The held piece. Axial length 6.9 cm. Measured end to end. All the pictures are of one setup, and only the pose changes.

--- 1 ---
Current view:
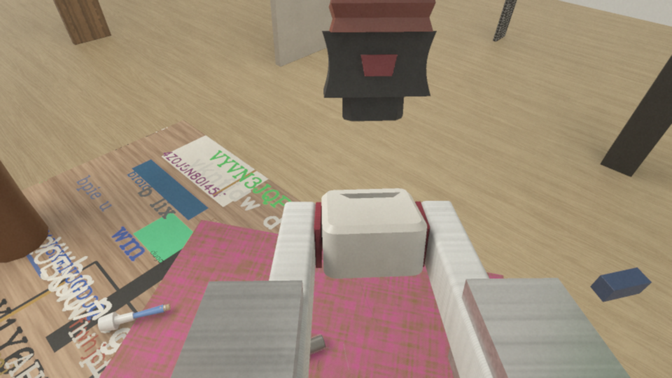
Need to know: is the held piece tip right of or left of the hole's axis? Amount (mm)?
0.0 mm
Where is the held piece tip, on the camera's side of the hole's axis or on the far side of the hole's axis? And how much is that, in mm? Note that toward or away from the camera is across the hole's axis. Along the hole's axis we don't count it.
0.0 mm
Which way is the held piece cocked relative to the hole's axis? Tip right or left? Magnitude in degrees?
0.0°
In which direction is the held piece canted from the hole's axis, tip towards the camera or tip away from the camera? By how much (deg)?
0.0°
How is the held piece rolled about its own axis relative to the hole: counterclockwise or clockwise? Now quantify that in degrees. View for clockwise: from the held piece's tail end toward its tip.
0.0°
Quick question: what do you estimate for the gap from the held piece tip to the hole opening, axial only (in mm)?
23.8

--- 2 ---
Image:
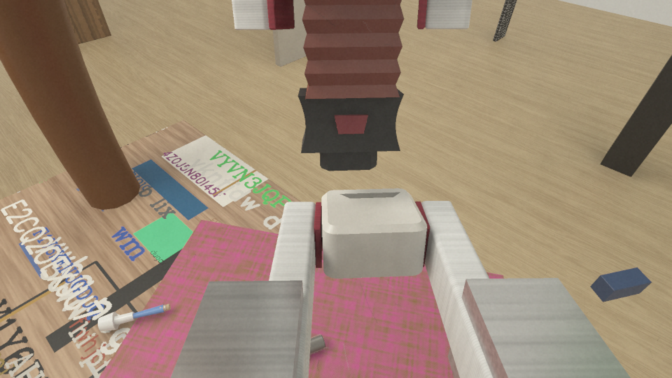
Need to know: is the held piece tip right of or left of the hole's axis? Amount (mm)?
6.9 mm left
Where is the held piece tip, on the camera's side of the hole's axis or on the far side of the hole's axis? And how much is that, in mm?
0.7 mm to the far side
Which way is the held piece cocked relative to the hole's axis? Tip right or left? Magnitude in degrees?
0.0°
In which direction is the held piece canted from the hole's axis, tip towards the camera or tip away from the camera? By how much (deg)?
0.0°
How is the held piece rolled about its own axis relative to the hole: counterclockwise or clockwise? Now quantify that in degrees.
0.3° counterclockwise
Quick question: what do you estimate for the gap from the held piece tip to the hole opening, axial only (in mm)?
8.5

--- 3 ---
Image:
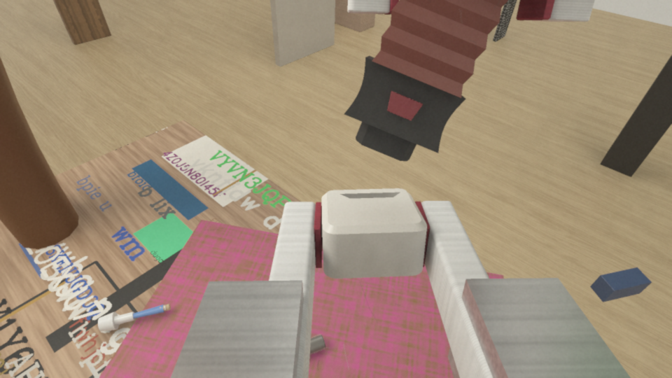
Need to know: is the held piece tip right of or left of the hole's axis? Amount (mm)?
2.6 mm right
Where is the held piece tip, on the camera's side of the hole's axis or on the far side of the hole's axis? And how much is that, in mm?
1.2 mm to the far side
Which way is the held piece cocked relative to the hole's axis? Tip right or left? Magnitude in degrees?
20.9° left
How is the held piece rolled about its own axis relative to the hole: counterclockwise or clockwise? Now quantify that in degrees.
12.0° clockwise
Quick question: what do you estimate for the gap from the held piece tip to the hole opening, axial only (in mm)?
13.9

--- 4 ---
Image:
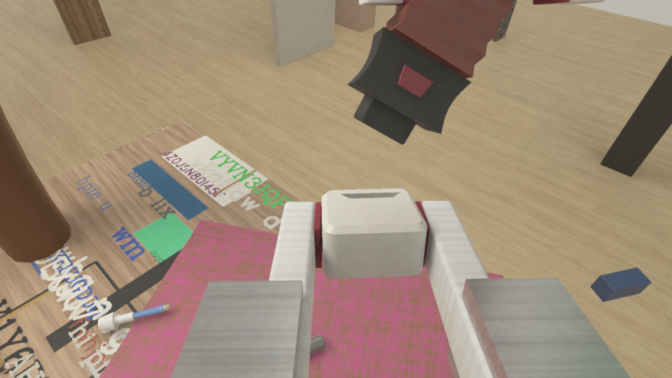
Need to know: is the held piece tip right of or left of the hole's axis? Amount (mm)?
1.9 mm right
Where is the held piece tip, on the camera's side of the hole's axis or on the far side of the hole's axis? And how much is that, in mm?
0.2 mm to the far side
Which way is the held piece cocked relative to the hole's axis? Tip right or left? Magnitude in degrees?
27.5° left
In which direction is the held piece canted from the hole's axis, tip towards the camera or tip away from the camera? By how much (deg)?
16.4° towards
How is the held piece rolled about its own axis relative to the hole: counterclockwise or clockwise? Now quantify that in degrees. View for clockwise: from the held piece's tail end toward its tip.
0.6° counterclockwise
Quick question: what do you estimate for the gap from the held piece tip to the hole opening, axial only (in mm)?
20.2

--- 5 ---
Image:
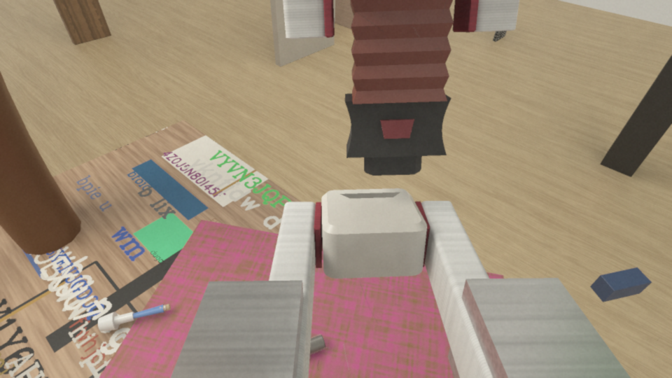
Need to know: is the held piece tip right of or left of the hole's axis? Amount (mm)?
6.5 mm right
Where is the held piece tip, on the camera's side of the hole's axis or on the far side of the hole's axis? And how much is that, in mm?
1.3 mm to the far side
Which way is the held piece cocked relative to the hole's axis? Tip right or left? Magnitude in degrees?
1.7° right
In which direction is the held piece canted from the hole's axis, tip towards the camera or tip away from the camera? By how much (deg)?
1.0° towards
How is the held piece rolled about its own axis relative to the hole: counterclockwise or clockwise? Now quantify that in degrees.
4.1° clockwise
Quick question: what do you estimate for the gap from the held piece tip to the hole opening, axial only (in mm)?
7.0

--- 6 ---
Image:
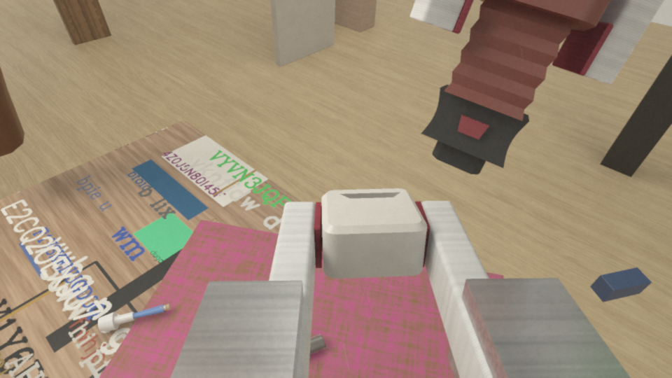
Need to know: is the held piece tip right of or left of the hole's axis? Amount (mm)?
26.0 mm right
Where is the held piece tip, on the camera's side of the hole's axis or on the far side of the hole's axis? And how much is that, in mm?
22.2 mm to the far side
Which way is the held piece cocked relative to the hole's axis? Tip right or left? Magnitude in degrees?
17.3° left
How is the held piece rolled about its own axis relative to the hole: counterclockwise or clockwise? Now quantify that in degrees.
27.9° clockwise
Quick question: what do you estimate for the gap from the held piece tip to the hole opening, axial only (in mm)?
3.7
